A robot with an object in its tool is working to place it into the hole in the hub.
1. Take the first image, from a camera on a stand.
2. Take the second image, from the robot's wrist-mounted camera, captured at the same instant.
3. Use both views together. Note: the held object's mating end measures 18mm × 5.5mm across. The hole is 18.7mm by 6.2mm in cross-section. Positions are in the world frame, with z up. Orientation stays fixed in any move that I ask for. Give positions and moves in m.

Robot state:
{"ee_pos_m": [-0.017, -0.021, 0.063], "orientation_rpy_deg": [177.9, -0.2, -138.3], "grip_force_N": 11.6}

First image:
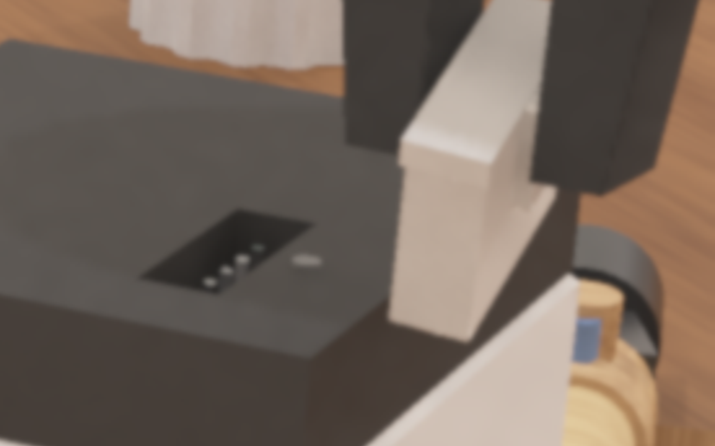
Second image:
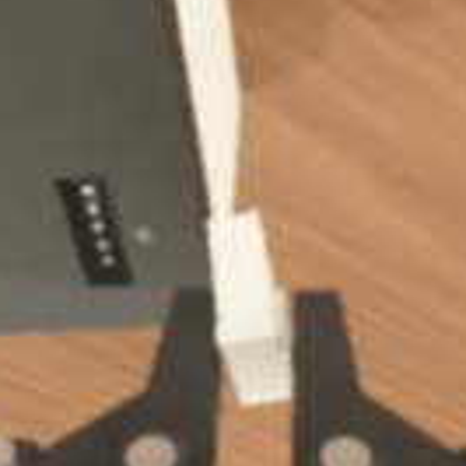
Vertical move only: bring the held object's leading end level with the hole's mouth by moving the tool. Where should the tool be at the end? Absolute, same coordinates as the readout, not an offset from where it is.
[-0.017, -0.021, 0.060]
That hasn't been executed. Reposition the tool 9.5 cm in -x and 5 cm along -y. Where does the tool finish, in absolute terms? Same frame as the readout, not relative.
[-0.112, -0.071, 0.063]
